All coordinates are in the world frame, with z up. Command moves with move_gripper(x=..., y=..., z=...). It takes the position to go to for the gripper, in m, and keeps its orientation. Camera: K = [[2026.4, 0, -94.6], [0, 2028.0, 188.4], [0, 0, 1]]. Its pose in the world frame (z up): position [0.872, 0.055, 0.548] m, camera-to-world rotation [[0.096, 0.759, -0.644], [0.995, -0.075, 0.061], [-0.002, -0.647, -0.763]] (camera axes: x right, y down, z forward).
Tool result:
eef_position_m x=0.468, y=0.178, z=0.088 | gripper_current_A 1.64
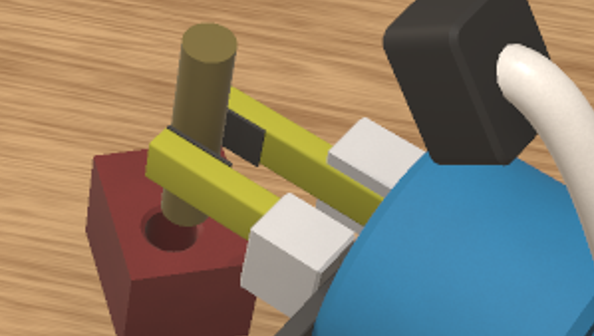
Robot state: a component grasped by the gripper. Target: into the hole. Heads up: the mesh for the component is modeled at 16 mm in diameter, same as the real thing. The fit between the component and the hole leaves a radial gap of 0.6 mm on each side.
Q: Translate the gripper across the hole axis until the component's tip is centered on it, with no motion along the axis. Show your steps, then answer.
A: Now at x=0.468, y=0.178, z=0.088
Move by x=-0.003, y=-0.003, z=0.000
x: 0.468 - 0.003 = 0.465
y: 0.178 - 0.003 = 0.175
z: 0.088 + 0.000 = 0.088
Final answer: move_gripper(x=0.465, y=0.175, z=0.088)
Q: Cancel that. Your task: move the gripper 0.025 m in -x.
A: move_gripper(x=0.443, y=0.178, z=0.088)
